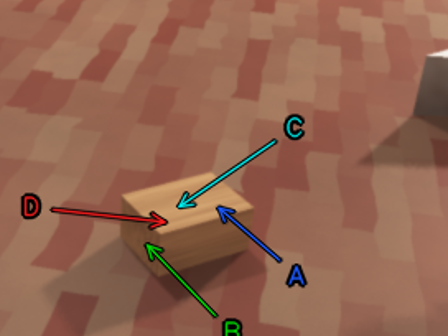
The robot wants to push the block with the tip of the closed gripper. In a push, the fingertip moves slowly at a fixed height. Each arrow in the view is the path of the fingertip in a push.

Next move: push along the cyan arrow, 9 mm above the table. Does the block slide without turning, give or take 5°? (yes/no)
no
